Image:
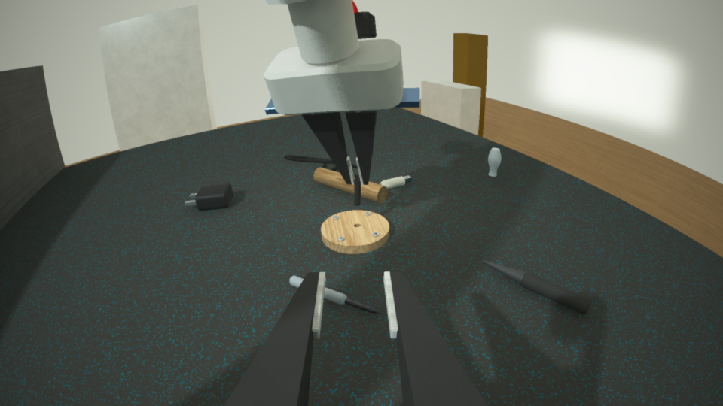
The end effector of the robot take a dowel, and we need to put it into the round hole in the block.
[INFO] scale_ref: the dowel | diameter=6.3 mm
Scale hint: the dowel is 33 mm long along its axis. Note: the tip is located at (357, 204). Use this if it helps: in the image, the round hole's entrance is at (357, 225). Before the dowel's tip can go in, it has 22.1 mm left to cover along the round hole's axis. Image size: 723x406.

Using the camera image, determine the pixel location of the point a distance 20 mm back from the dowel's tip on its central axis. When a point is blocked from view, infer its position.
(357, 186)

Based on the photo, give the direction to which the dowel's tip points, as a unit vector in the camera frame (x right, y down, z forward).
[-0.03, 0.89, 0.46]

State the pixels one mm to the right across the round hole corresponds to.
1.0

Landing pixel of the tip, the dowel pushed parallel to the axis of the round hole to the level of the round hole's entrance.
(358, 223)

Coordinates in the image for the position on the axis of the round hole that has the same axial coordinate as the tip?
(356, 206)

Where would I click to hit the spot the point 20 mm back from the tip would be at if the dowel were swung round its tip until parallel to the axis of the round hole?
(356, 186)

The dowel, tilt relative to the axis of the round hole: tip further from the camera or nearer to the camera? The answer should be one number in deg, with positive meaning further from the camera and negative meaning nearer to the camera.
0

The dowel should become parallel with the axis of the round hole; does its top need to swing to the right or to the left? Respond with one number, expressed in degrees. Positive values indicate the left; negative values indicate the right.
+4

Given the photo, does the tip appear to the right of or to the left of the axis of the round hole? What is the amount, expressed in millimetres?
1 mm right

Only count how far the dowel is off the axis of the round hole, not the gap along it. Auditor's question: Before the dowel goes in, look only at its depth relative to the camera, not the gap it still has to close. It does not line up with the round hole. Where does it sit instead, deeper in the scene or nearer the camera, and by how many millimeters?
Deeper in the scene, 4 mm

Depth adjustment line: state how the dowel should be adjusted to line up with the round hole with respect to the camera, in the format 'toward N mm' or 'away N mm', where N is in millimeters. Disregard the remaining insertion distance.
toward 4 mm
